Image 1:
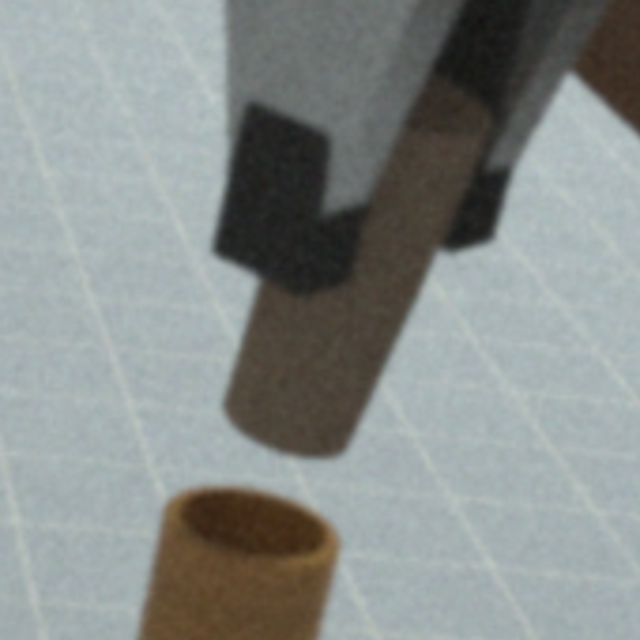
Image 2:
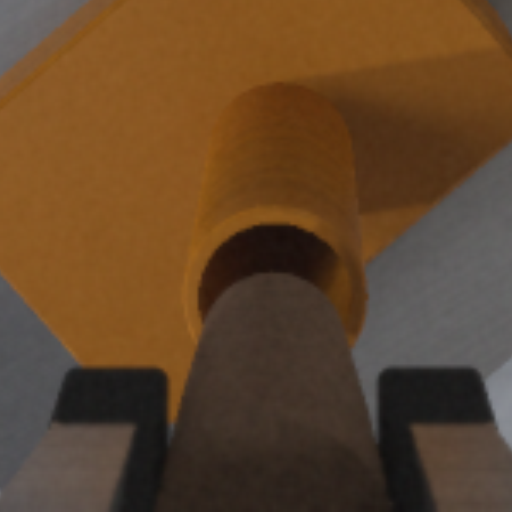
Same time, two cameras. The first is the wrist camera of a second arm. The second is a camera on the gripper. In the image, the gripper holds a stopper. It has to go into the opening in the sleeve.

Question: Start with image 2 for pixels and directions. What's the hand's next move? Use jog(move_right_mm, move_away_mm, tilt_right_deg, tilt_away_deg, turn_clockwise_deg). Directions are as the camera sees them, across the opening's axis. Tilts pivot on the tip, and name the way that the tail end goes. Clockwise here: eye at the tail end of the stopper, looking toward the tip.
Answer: jog(0.0, 1.2, -1, 9, 0)
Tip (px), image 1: (286, 422)
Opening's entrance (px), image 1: (252, 523)
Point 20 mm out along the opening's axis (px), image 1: (297, 327)
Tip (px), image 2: (273, 349)
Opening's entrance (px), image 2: (275, 299)
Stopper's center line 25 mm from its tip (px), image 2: (273, 488)
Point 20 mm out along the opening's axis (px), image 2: (270, 425)
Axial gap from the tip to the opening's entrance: 11.0 mm
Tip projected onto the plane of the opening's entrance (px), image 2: (275, 286)
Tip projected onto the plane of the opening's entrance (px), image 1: (262, 528)
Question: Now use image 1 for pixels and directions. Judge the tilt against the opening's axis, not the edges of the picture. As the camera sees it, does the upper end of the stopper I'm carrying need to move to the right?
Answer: No
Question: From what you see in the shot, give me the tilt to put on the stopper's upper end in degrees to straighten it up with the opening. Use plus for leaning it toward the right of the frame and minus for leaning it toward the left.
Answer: -7°
